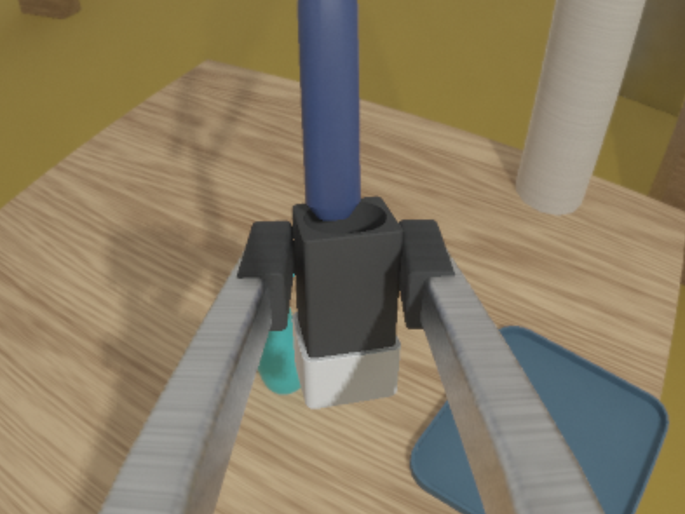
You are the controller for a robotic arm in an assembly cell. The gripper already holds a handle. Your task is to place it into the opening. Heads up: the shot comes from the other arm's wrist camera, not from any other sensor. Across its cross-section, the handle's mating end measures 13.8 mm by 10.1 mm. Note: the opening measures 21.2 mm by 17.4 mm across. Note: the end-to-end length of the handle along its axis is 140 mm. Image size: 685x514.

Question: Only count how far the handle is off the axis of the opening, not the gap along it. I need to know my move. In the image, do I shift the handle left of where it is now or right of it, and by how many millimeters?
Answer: Right of it, 3.0 mm
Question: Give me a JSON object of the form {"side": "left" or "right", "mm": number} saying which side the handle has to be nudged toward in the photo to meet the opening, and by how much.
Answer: {"side": "right", "mm": 3.0}
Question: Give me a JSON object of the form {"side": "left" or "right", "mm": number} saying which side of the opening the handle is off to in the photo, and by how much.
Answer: {"side": "left", "mm": 3.0}
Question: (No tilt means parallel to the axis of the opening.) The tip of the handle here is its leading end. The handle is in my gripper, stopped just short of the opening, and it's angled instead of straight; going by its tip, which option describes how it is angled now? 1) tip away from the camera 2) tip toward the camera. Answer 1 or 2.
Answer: 2
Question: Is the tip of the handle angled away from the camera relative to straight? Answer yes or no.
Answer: no
